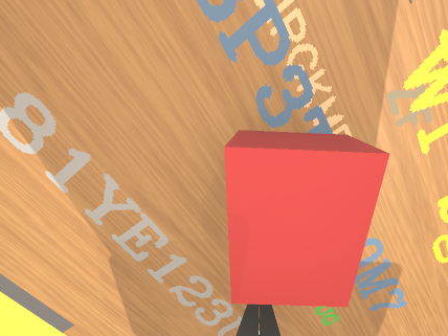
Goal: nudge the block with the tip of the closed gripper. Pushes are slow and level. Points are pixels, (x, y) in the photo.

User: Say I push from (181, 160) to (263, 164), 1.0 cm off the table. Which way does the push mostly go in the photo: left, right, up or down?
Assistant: right

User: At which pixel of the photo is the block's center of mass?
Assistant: (291, 215)

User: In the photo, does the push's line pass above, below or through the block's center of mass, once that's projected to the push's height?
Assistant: Above it

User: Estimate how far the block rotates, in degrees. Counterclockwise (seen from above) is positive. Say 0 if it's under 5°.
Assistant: -14
